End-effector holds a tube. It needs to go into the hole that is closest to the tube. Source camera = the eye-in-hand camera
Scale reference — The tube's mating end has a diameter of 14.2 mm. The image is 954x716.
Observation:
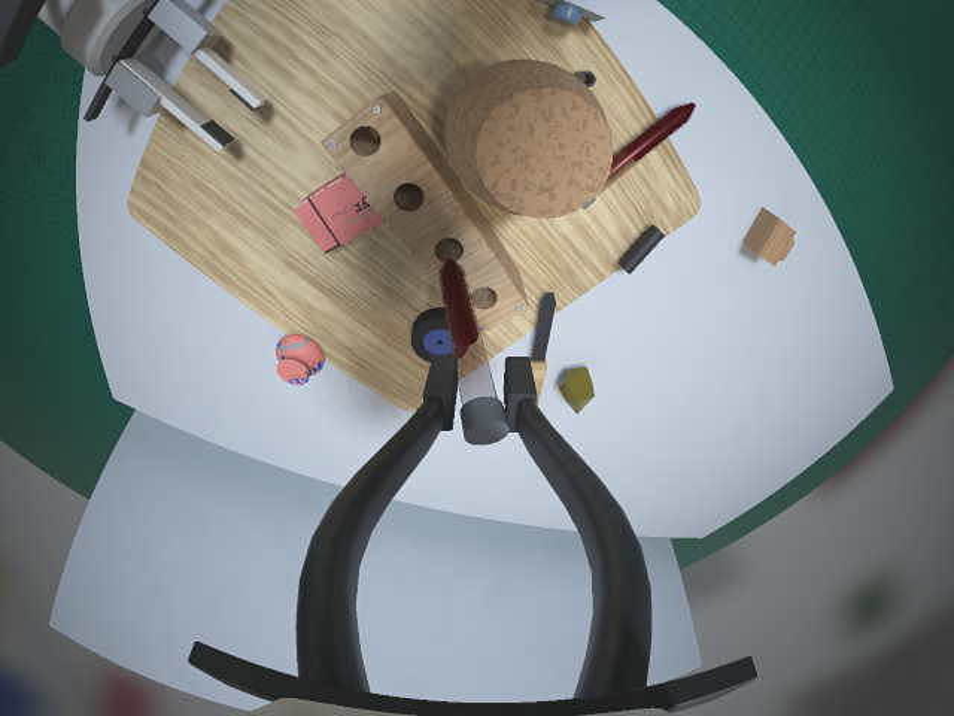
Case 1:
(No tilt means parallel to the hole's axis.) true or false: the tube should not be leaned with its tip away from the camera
false
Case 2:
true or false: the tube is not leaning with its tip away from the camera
true
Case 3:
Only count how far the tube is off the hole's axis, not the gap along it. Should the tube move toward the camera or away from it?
toward
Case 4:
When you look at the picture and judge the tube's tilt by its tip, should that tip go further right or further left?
The tip should go further right.
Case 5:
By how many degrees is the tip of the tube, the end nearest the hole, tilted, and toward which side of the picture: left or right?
8° to the left
